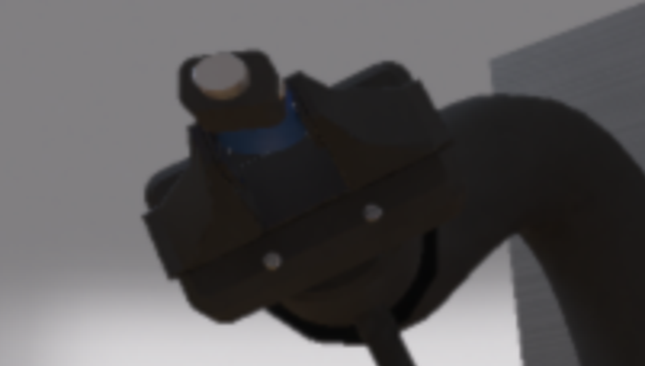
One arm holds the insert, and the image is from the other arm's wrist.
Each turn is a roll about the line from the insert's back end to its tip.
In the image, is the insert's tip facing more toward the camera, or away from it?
Toward

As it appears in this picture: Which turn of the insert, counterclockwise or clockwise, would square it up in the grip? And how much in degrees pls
Counterclockwise, 22.0 degrees
